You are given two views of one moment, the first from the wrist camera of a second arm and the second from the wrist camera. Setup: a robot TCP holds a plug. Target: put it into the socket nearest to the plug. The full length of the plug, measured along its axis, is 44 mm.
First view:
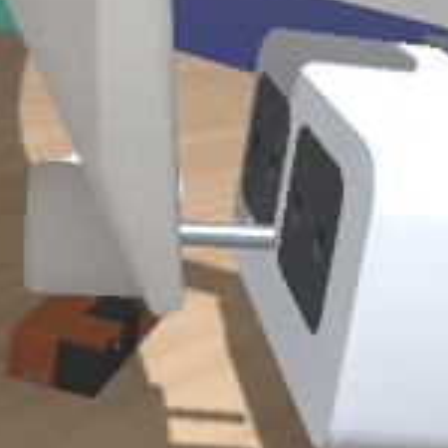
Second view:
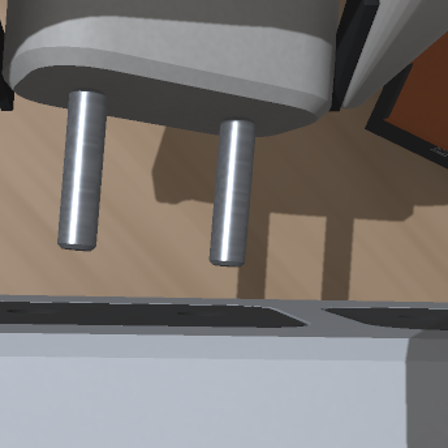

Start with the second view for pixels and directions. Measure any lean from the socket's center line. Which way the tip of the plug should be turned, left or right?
It should be turned to the right.

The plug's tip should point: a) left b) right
b

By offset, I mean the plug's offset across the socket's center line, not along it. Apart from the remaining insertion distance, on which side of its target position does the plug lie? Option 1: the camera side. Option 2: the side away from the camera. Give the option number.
2

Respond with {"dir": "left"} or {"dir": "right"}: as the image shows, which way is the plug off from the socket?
{"dir": "right"}

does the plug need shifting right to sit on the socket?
no

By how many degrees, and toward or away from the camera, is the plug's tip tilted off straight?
4 degrees, toward the camera.

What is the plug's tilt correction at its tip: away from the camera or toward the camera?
The tip needs 4° away from the camera.

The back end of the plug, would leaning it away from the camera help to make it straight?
No
